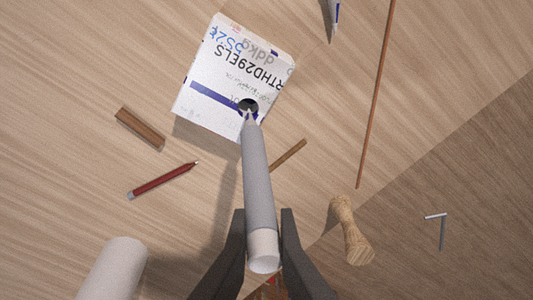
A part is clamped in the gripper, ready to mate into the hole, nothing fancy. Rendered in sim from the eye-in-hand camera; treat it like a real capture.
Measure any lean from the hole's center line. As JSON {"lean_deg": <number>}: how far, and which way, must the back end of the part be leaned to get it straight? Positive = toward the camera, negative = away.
{"lean_deg": 6}

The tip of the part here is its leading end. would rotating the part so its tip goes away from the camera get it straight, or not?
yes

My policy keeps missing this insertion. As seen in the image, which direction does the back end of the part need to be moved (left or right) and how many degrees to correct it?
Left, 4 degrees

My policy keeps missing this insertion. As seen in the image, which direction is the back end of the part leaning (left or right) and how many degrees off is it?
Right, 4 degrees

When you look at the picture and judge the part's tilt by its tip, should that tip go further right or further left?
The tip should go further right.
